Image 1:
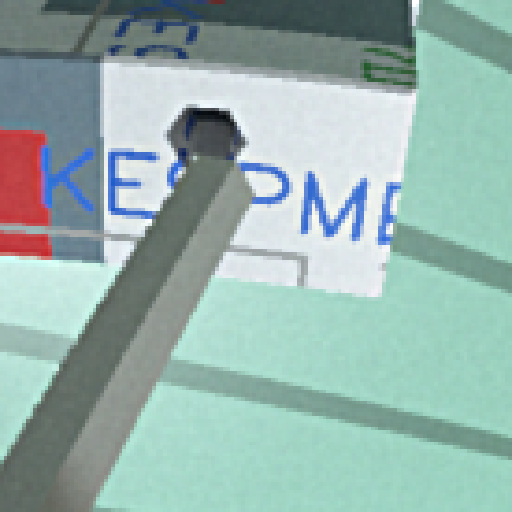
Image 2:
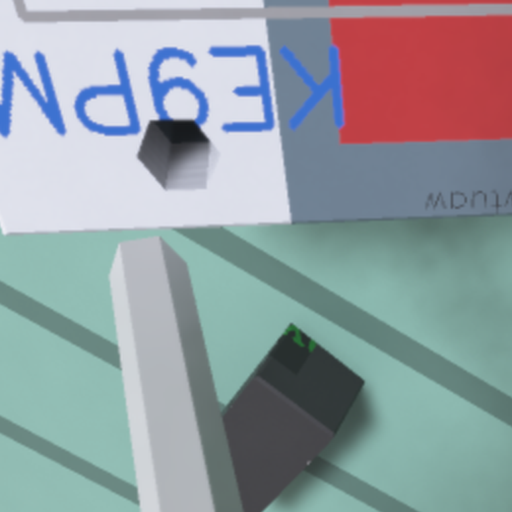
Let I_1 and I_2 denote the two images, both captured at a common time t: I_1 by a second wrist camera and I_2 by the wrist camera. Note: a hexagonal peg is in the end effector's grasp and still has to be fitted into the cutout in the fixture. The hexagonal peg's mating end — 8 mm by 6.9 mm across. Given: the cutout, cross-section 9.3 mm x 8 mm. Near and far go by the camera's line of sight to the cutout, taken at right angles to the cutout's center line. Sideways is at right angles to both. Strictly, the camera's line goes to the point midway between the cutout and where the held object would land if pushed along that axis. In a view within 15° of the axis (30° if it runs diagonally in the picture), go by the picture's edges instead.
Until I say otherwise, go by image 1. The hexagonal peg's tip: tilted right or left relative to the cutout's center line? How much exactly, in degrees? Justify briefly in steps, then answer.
Tip at x=217, y=185
30 mm back along its center line: x=104, y=379
If it were straight, that would be at x=168, y=387
The difference has a component of 63.7 px left
At about 13.1 px/mm, that's 63.7 / 13.1 = 4.9 mm
Its back end leans asin(4.9 / 30) = 9° that way, so its tip points right
So: right, 9 degrees
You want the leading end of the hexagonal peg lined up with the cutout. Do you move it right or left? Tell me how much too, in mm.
left, 2.4 mm
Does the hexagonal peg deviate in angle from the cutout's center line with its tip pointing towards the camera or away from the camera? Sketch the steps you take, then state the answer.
If it were straight, the hexagonal peg would be seen about 32° from end-on
It's seen about 35° from end-on
Its back end leans 35 - 32 = 3° away from the camera, so its tip points towards the camera
So: towards
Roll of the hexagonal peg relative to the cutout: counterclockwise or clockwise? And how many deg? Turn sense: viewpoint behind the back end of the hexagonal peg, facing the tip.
counterclockwise, 2 degrees
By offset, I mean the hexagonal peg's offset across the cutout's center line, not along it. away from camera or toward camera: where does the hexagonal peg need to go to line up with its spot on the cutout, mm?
away from camera, 4.4 mm
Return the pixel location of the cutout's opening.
x=205, y=139
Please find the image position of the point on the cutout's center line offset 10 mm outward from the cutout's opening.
x=192, y=184
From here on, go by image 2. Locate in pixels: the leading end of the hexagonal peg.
x=147, y=267
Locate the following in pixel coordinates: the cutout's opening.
x=178, y=155
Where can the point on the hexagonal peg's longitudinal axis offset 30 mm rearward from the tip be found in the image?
x=180, y=448
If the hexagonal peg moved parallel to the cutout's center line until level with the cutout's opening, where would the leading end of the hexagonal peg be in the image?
x=158, y=190
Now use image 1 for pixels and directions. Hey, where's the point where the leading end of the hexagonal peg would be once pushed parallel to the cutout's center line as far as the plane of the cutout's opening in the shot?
x=235, y=111
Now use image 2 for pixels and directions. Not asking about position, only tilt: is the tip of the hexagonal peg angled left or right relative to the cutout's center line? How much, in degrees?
left, 9 degrees
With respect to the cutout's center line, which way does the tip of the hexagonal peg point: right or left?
left
